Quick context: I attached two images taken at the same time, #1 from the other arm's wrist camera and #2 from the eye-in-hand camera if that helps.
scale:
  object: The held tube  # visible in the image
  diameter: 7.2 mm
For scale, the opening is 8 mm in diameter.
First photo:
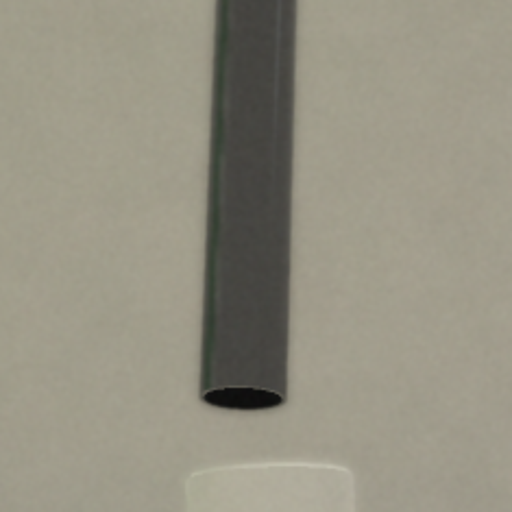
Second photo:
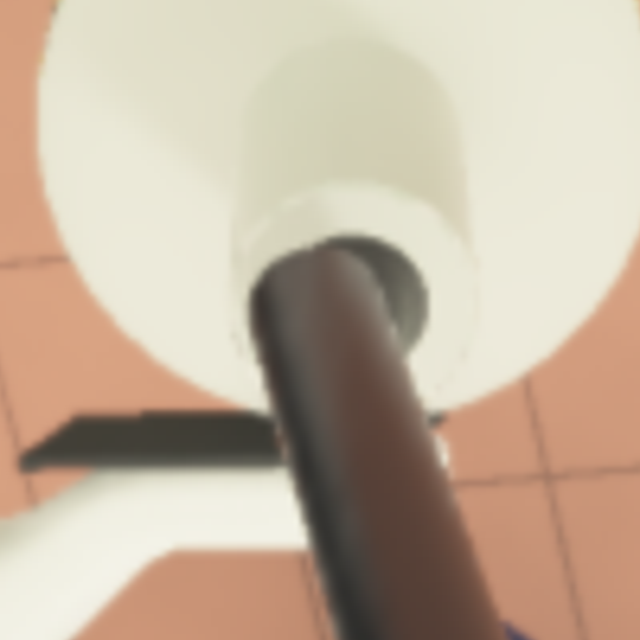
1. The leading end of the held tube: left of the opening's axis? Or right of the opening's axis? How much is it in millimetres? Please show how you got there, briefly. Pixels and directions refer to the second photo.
Tip at [315, 312], opening at [353, 306]
Gap along the axis ≈ 5.8 mm
Pushed straight in, it lands at [315, 278]
Its miss has a component of 37.4 px left
Scale that way ≈ 18.96 px/mm
Offset = 37.4 / 18.96 = 2.0 mm
Final answer: left, 2.0 mm
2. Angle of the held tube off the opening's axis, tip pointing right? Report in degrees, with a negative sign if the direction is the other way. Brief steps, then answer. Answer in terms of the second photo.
Tip at [315, 312]
30 mm back along its center line: [386, 534]
If it were straight, that would be at [314, 513]
The difference has a component of 72.2 px right
At about 22.07 px/mm, that's 72.2 / 22.07 = 3.3 mm
Its tail end leans asin(3.3 / 30) = 6° that way, so its tip points left
Final answer: -6
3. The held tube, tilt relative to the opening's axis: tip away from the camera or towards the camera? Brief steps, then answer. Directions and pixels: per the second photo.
Tip at [315, 312]
30 mm back along its center line: [386, 534]
If it were straight, that would be at [314, 513]
The difference has a component of 23.6 px away from the camera
At about 20.7 px/mm, that's 23.6 / 20.7 = 1.1 mm
Its tail end leans asin(1.1 / 30) = 2° that way, so its tip points towards the camera
Final answer: towards
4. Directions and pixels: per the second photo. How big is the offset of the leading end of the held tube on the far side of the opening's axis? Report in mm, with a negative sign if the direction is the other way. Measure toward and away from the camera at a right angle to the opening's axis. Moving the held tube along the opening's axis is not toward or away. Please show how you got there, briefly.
The second photo: tip at [315, 312], opening at [353, 306]
The first photo: tip at [242, 399], opening at [269, 473]
Let g be the gap along the axis, d the offset away from the second photo's camera, and s the offset to the right in the second photo
s ≈ -2.0 mm
In the second photo it looks 0.3 mm out along the axis: 0.3 g + 0.95 d + 0.01 s = 0.3
In the first photo it looks 6.0 mm out along the axis: 0.99 g + 0.03 d - 0.13 s = 6.0
Solving: g = 5.8 mm, d = -1.5 mm
Final answer: -1.5
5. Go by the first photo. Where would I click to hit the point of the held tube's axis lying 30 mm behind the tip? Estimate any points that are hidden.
[254, 56]
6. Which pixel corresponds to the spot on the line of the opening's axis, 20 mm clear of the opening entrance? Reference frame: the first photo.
[261, 231]
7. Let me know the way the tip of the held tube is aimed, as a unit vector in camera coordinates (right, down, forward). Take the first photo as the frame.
[-0.04, 0.97, -0.24]
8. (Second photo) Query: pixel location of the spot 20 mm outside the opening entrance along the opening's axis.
[355, 430]
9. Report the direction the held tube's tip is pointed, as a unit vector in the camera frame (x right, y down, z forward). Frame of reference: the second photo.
[-0.17, -0.43, 0.89]
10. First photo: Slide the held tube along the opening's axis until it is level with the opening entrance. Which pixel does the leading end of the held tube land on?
[245, 471]
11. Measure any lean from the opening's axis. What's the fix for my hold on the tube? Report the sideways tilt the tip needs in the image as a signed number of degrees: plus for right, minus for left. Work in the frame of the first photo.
3°
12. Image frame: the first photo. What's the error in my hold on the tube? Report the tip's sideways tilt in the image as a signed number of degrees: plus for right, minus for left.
-3°
